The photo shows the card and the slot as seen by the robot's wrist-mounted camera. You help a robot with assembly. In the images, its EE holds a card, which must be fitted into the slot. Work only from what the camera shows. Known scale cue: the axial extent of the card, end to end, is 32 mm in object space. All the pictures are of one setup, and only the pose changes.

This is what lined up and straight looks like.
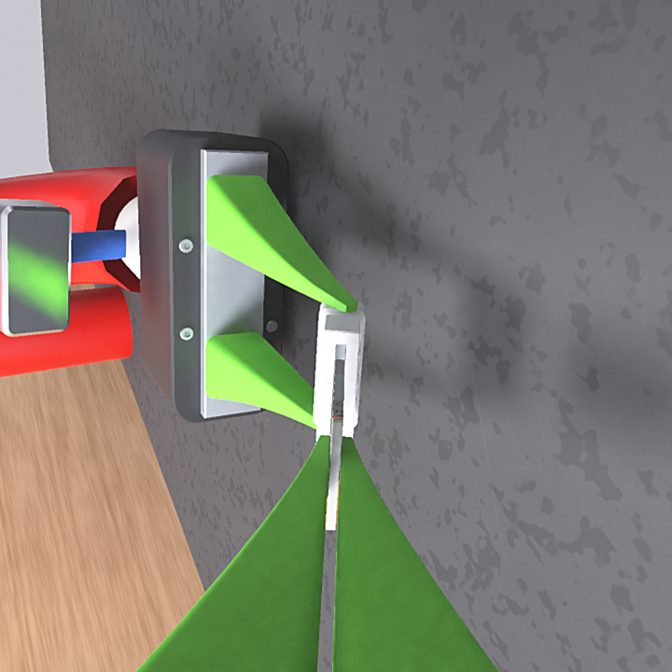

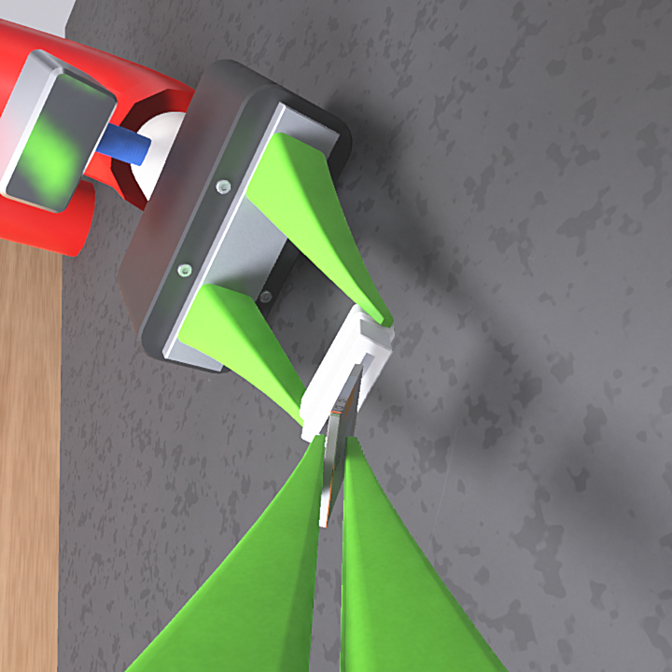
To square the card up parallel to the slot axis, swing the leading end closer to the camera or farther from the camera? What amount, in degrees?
Closer, 3.7 degrees
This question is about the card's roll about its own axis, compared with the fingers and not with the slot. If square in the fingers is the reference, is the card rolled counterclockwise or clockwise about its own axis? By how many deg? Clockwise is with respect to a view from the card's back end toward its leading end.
Clockwise, 3.3 degrees
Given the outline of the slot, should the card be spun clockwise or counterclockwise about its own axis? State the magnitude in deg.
Clockwise, 21.1 degrees
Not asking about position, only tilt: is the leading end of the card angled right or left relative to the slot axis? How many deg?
Right, 8.8 degrees
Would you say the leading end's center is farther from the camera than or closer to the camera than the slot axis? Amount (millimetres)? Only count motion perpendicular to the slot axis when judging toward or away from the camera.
Farther, 1 mm
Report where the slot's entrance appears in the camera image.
[346, 395]
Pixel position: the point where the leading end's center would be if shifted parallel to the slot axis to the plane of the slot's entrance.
[352, 399]
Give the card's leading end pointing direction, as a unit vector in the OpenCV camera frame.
[0.17, -0.24, 0.95]
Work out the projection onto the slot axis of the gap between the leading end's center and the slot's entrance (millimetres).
7 mm

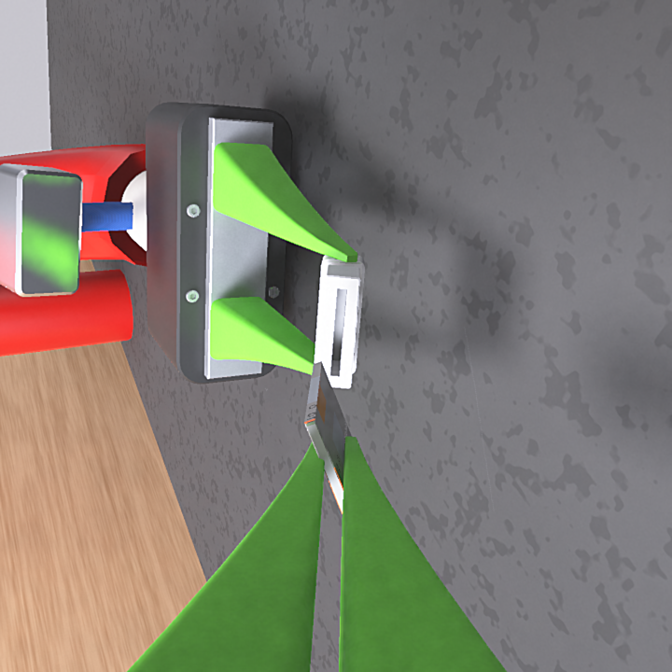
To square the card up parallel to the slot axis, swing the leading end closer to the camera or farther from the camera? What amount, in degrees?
Farther, 0.1 degrees
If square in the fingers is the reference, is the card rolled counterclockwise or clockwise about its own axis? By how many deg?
Counterclockwise, 23.7 degrees
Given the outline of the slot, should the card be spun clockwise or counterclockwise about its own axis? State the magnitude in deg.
Clockwise, 24.7 degrees
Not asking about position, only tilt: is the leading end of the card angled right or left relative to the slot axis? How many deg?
Right, 0.1 degrees
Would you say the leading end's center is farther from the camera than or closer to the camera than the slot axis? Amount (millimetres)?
Farther, 10 mm
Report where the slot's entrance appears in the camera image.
[338, 333]
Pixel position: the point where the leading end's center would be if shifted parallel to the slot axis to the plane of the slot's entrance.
[337, 369]
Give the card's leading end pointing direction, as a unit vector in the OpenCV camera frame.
[0.02, -0.31, 0.95]
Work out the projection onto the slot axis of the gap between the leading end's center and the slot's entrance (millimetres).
25 mm

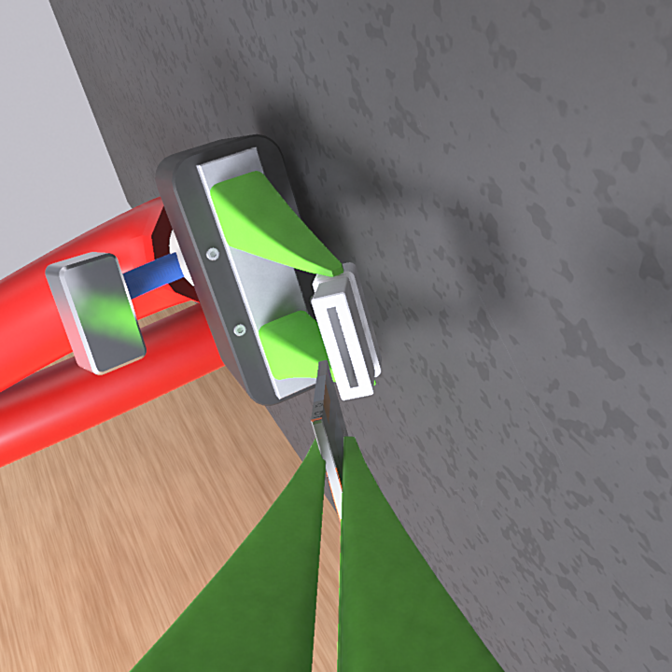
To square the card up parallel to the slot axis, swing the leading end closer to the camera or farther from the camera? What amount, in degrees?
Closer, 5.7 degrees
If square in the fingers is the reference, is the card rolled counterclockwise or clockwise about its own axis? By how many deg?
Counterclockwise, 18.0 degrees
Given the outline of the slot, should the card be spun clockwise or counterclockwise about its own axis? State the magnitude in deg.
Counterclockwise, 1.0 degrees
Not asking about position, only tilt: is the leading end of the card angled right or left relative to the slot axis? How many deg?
Left, 3.7 degrees
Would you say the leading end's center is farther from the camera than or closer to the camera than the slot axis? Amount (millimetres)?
Farther, 2 mm
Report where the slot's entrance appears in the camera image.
[343, 348]
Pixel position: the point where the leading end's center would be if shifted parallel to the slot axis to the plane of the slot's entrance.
[346, 357]
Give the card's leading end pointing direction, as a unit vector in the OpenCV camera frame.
[0.02, -0.31, 0.95]
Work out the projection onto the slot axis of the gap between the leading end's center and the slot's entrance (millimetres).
28 mm

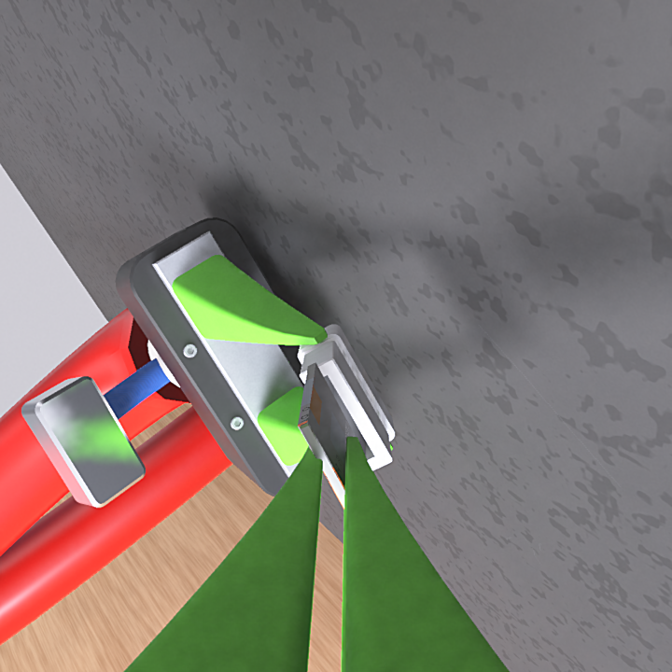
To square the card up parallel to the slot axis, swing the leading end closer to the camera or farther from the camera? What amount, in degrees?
0.0 degrees
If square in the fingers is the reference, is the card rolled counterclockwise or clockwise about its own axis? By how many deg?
Counterclockwise, 29.9 degrees
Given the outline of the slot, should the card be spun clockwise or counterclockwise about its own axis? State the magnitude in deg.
Counterclockwise, 2.4 degrees
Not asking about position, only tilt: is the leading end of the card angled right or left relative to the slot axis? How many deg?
0.0 degrees
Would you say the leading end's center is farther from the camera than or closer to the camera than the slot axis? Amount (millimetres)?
Closer, 5 mm
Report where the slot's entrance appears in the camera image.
[347, 419]
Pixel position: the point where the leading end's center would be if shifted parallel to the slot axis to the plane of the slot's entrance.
[335, 400]
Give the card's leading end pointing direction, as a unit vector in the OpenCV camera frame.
[0.02, -0.31, 0.95]
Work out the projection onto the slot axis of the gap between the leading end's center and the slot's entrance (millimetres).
4 mm

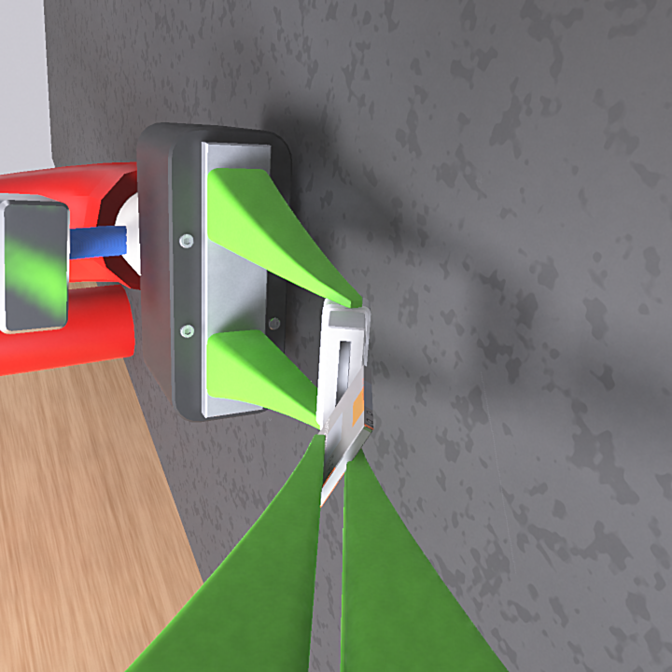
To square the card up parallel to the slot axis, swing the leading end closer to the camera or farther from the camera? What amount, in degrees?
0.0 degrees
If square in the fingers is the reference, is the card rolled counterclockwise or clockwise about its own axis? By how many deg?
Clockwise, 27.1 degrees
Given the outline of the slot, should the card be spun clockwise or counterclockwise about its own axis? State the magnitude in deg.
Counterclockwise, 27.1 degrees
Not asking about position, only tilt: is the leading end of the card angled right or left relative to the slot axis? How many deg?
Right, 0.6 degrees
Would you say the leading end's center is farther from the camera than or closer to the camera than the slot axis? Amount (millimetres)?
Farther, 3 mm
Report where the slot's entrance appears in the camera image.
[342, 389]
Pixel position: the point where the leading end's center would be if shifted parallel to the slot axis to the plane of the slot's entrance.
[340, 399]
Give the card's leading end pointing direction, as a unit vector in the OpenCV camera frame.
[0.04, -0.31, 0.95]
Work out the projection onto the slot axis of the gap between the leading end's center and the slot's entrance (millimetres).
4 mm

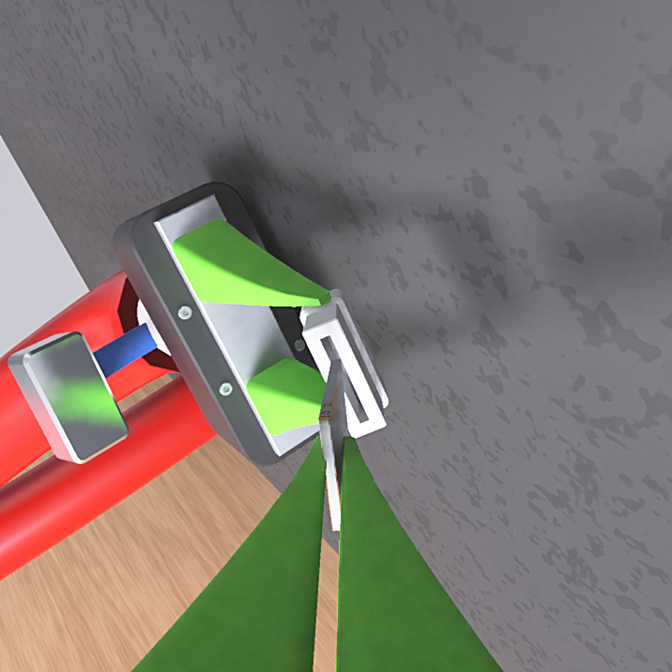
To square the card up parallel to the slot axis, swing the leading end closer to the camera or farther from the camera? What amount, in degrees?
Farther, 0.2 degrees
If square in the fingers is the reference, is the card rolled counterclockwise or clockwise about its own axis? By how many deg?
Counterclockwise, 10.1 degrees
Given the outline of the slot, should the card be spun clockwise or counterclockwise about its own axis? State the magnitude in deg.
Counterclockwise, 17.5 degrees
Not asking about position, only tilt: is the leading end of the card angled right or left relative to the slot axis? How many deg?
Right, 3.4 degrees
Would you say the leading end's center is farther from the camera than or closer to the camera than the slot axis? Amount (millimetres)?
Farther, 3 mm
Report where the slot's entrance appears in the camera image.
[345, 380]
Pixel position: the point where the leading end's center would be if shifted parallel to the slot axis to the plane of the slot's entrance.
[341, 391]
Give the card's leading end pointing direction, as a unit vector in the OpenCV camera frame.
[0.07, -0.32, 0.95]
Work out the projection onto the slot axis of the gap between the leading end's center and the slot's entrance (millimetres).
9 mm

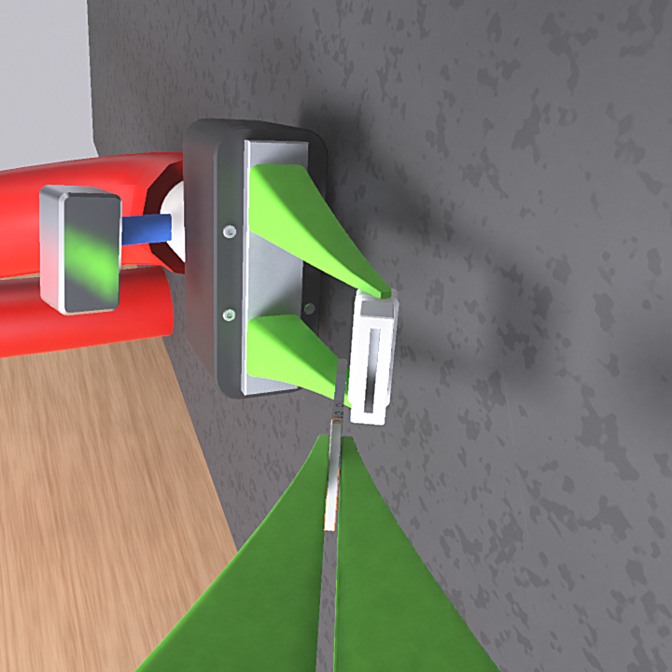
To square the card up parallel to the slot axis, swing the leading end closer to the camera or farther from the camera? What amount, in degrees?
Closer, 1.1 degrees
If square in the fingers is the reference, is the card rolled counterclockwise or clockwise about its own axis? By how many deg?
0.0 degrees
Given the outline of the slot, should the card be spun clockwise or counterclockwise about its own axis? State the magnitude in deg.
0.0 degrees
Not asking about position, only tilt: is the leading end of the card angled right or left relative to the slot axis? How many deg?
Left, 1.7 degrees
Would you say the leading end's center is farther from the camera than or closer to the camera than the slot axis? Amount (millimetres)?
0 mm
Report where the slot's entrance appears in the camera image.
[371, 372]
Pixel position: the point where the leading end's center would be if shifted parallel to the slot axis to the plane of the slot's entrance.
[345, 368]
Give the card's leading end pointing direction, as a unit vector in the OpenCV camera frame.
[0.04, -0.32, 0.95]
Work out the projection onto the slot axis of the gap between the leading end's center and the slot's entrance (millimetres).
23 mm
